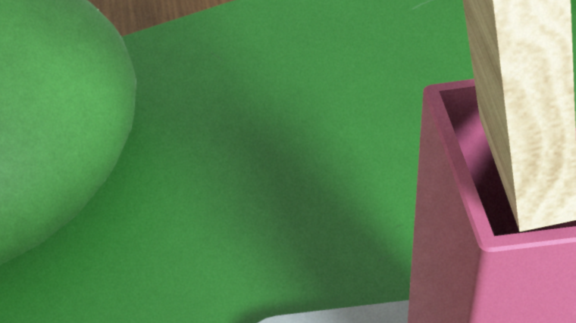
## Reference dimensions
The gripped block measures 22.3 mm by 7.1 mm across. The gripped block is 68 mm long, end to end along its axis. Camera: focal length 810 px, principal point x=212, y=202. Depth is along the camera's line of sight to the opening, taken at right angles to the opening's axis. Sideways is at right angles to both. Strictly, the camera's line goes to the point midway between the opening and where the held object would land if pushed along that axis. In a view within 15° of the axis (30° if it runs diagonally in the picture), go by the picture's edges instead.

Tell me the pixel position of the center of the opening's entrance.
x=516, y=150
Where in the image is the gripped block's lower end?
x=525, y=167
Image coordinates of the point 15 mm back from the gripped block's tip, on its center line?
x=517, y=82
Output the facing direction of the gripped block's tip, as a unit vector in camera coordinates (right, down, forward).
[0.33, 0.67, 0.67]
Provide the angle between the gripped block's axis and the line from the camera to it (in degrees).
44.6
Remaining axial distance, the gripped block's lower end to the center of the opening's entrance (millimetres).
1.1 mm
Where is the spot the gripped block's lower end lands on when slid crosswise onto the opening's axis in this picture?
x=517, y=144
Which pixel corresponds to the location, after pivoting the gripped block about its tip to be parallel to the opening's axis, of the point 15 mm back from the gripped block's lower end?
x=543, y=80
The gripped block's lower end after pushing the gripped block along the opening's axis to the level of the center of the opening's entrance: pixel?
x=524, y=173
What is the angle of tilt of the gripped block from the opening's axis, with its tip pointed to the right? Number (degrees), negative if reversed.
11.2
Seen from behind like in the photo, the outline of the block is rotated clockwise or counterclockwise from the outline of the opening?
clockwise
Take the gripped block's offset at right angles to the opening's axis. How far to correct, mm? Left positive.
1.6 mm
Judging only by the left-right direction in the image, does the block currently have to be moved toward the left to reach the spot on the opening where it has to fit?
Yes
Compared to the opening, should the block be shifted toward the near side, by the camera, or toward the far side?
Toward the far side, 4.3 mm.
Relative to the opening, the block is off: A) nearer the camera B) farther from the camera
A
